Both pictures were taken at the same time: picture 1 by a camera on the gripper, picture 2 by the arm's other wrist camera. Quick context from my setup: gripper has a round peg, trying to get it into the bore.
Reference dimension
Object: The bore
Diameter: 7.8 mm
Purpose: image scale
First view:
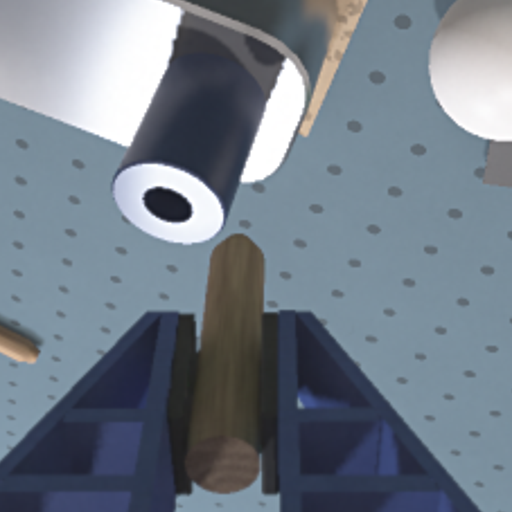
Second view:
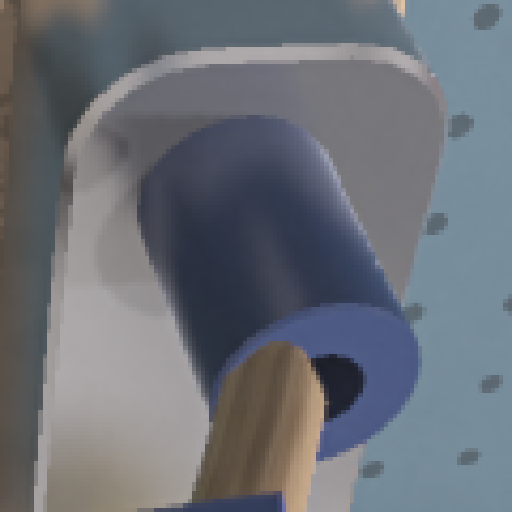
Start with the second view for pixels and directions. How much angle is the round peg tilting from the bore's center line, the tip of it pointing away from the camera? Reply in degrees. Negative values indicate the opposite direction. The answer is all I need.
18
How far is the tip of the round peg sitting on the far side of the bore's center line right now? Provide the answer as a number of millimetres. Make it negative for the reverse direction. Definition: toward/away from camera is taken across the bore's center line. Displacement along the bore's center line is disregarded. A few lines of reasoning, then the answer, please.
The second view: tip at (281,364), bore at (317,391)
The first view: tip at (238,246), bore at (167,205)
Let g be the gap along the axis, d the offset away from the second view's camera, and s the offset to the right in the second view
s ≈ -1.7 mm
In the second view it looks -2.7 mm out along the axis: 0.75 g + 0.66 d + 0.01 s = -2.7
In the first view it looks 10.9 mm across the axis (right is positive): -0.87 d + 0.5 s = 10.9
Solving: g = 8.3 mm, d = -13.5 mm
Answer: -13.5
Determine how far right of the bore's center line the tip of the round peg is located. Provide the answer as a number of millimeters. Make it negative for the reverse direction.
-1.7
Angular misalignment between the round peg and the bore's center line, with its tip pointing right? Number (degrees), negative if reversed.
20
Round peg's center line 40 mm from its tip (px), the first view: (225,432)
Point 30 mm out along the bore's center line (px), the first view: (97,374)
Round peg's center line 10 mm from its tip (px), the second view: (260,451)
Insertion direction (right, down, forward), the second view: [-0.28, -0.74, 0.61]
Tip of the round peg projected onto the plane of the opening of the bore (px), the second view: (248,287)
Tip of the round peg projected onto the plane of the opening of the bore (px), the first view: (253,202)
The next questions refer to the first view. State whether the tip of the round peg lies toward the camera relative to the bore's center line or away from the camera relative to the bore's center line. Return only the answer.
Toward
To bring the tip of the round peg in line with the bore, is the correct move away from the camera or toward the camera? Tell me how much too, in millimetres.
Away, 7.7 mm
